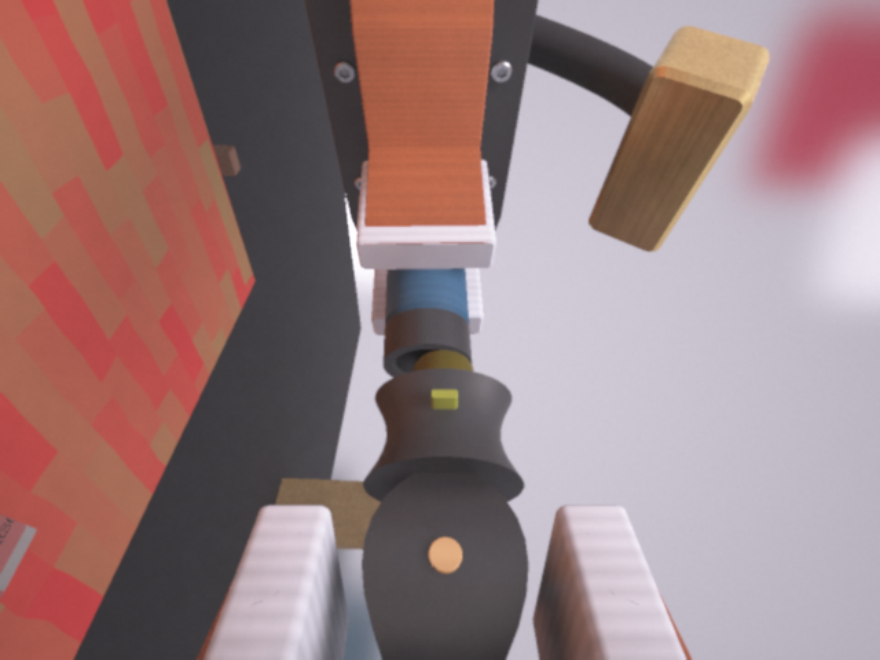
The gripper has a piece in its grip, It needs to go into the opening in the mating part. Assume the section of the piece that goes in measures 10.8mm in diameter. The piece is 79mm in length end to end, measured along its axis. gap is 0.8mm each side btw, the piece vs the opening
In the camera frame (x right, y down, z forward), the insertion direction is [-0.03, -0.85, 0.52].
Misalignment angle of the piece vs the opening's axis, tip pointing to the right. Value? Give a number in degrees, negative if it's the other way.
2
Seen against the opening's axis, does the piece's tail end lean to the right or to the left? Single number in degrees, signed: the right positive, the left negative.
-2
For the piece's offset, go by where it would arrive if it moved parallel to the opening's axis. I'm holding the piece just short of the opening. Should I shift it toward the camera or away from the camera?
I should shift it away from the camera.
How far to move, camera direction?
6.4 mm away from the camera.
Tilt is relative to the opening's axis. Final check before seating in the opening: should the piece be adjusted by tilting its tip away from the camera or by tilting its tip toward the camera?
It should be adjusted by tilting its tip 16° toward the camera.
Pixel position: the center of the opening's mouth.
x=427, y=365
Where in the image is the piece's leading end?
x=443, y=370
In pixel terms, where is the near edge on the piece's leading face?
x=443, y=350
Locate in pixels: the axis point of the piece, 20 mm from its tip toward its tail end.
x=443, y=472
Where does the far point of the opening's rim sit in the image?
x=428, y=379
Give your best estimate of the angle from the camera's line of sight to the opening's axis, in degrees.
63
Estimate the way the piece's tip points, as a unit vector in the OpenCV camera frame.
[0.00, -0.68, 0.73]
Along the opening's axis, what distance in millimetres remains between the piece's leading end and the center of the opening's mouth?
4.2 mm
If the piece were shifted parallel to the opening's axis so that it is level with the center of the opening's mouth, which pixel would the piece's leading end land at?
x=442, y=349
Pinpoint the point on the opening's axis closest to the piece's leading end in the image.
x=428, y=385
